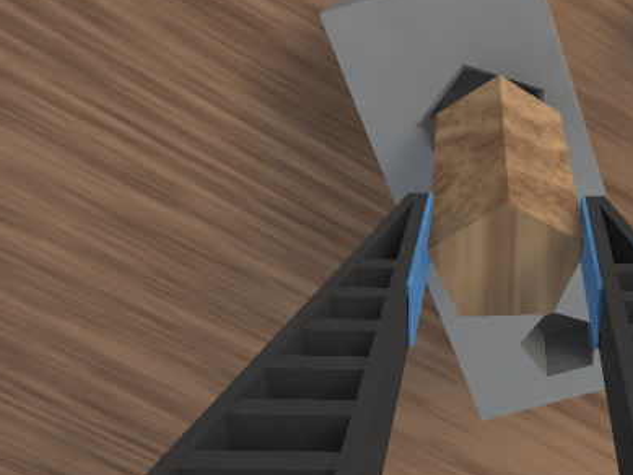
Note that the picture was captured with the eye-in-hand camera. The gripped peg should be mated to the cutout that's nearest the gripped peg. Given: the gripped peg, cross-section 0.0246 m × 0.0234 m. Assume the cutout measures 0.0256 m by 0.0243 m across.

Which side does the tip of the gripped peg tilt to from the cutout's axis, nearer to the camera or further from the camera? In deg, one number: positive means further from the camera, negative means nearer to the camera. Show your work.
If it were straight, the gripped peg would be seen about 22° from end-on
It's seen about 34° from end-on
Its back end leans 34 - 22 = 12° further from the camera, so its tip points nearer to the camera
=> -12
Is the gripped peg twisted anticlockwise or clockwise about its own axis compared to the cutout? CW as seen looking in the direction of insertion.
Clockwise
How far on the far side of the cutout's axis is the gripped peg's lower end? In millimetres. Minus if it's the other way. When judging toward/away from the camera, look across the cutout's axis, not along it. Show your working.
Tip at (498, 130), cutout at (485, 128)
Gap along the axis ≈ 2.7 mm
Pushed straight in, it lands at (498, 125)
Its miss has a component of 4.6 px nearer to the camera
Scale that way ≈ 4.51 px/mm
Offset = 4.6 / 4.51 = 1.0 mm
=> -1.0
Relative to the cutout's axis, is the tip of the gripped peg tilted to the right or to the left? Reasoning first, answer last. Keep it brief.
Tip at (498, 130)
30 mm back along its center line: (505, 231)
If it were straight, that would be at (494, 200)
The difference has a component of 13.0 px to the right
At about 6.09 px/mm, that's 13.0 / 6.09 = 2.1 mm
Its back end leans asin(2.1 / 30) = 4° that way, so its tip points to the left
=> Left
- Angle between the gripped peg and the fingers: 12°
